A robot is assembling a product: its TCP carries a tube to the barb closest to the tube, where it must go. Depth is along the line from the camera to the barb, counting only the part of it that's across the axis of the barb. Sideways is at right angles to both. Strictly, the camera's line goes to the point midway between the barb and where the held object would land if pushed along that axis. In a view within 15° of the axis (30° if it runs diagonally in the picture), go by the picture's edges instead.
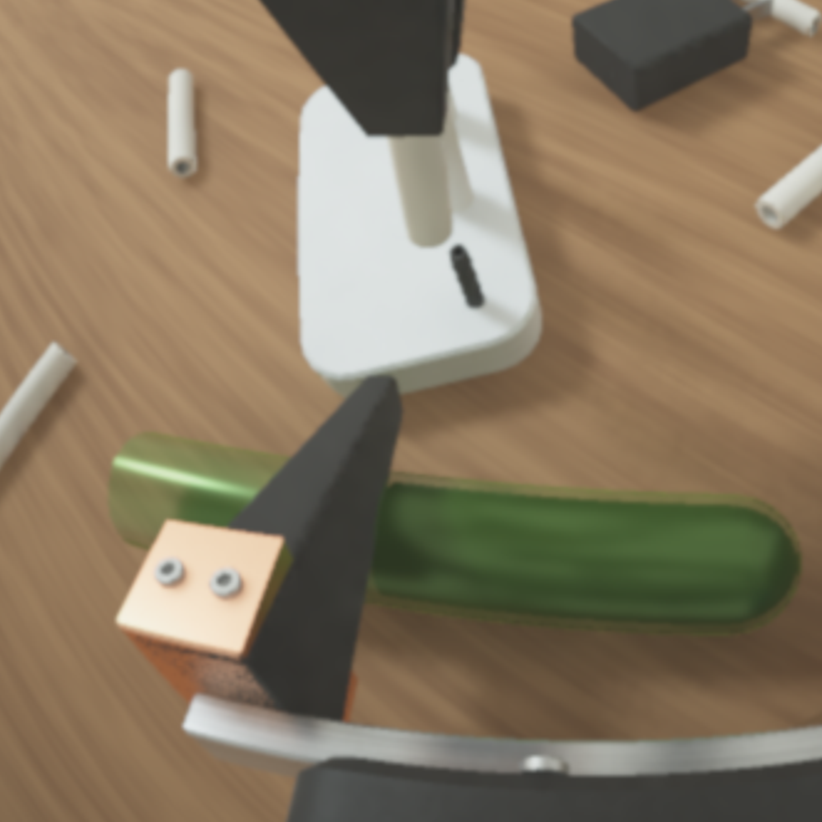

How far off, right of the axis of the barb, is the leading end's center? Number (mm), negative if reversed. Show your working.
Leading end at (429, 229), barb at (457, 251)
Gap along the axis ≈ 7.0 mm
Pushed straight on, it lands at (438, 252)
Its miss has a component of 18.1 px left
Scale that way ≈ 5.4 px/mm
Offset = 18.1 / 5.4 = 3.4 mm
Final answer: -3.4
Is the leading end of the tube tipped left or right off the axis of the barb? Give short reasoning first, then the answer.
Leading end at (429, 229)
20 mm back along its center line: (417, 153)
If it were straight, that would be at (400, 154)
The difference has a component of 15.8 px right
At about 6.48 px/mm, that's 15.8 / 6.48 = 2.4 mm
Its back end leans asin(2.4 / 20) = 7° that way, so its leading end points left
Final answer: Left
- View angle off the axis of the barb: 36°
